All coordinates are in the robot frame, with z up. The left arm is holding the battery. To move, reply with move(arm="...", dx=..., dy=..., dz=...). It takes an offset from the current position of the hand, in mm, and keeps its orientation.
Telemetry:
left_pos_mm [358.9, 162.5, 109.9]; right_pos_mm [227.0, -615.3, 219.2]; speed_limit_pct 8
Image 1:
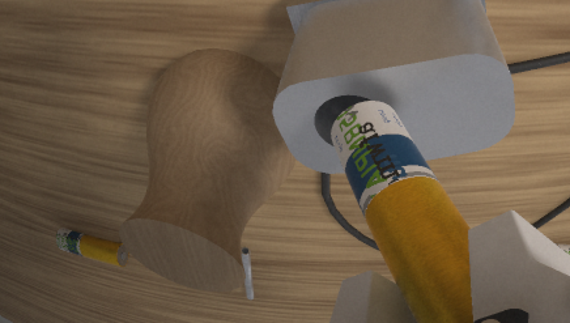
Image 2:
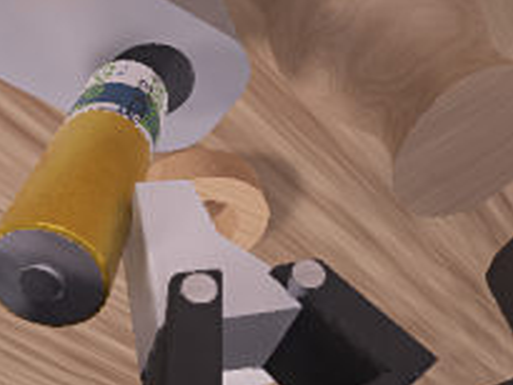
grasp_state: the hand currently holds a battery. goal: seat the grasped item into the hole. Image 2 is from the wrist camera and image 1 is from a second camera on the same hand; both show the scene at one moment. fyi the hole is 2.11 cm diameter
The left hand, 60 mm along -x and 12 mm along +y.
move(arm="left", dx=-60.0, dy=12.0, dz=0.0)
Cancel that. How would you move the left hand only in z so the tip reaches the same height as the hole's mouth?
move(arm="left", dx=0.0, dy=0.0, dz=-5.8)
